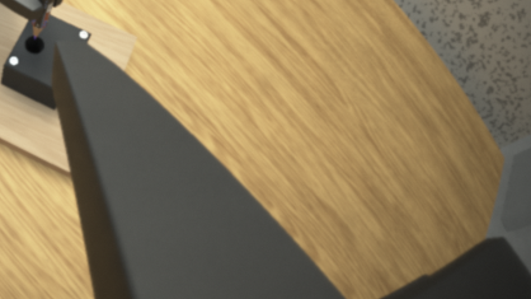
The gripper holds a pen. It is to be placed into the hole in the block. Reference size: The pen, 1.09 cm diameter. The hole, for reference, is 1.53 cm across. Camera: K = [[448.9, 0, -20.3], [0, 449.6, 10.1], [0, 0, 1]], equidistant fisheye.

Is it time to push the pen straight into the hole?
Yes. It's lined up and straight, so slide it straight in.
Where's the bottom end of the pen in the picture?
(34, 38)
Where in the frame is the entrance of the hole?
(34, 44)
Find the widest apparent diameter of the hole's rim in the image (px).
20 px
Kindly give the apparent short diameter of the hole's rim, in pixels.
18 px
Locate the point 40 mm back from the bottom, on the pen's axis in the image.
(42, 10)
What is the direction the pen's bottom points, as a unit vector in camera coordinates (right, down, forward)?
[-0.01, 0.49, 0.87]
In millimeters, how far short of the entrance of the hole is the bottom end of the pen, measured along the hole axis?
13.5 mm
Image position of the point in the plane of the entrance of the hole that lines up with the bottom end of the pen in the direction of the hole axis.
(32, 45)
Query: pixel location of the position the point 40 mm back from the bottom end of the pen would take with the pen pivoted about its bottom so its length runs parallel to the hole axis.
(42, 10)
